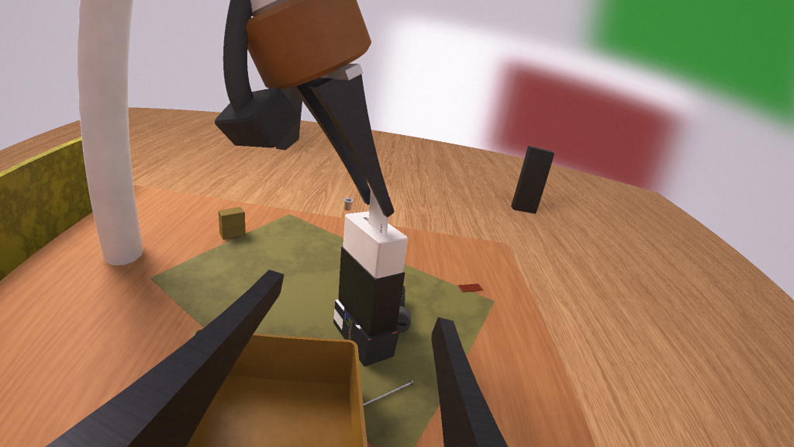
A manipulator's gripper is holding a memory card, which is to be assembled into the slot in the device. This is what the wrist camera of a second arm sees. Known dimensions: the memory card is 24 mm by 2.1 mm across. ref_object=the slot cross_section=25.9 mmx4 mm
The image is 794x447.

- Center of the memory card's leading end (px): (377, 229)
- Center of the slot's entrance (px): (371, 222)
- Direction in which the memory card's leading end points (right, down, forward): [-0.09, 0.91, 0.40]
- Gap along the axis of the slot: 2.7 mm
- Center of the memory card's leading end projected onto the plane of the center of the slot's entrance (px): (376, 232)
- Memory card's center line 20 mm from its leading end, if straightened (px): (379, 205)
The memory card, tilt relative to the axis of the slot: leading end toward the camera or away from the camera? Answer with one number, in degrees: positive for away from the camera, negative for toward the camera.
1
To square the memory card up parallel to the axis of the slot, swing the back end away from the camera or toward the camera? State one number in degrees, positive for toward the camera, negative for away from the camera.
-1
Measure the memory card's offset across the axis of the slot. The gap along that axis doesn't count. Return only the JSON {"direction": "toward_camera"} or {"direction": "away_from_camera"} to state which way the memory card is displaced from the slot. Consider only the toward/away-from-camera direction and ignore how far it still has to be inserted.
{"direction": "toward_camera"}
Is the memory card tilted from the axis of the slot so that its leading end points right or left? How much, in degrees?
Right, 2 degrees
